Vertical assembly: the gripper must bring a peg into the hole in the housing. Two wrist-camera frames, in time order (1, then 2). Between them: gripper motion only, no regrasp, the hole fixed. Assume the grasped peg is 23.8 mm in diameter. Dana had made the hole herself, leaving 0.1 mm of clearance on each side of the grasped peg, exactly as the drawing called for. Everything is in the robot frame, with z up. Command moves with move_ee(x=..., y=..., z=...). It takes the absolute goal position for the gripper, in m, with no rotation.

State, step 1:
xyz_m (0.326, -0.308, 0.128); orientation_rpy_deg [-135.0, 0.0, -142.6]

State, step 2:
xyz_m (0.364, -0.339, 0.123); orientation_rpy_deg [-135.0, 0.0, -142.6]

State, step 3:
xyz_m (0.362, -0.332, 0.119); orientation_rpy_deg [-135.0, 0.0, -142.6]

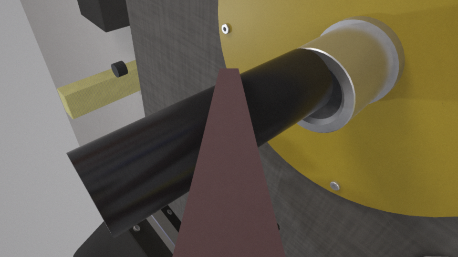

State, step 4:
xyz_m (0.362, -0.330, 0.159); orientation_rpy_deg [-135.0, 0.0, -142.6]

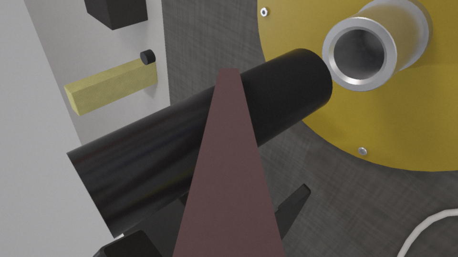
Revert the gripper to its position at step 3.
move_ee(x=0.362, y=-0.332, z=0.119)

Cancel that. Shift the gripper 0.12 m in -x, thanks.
move_ee(x=0.242, y=-0.330, z=0.159)
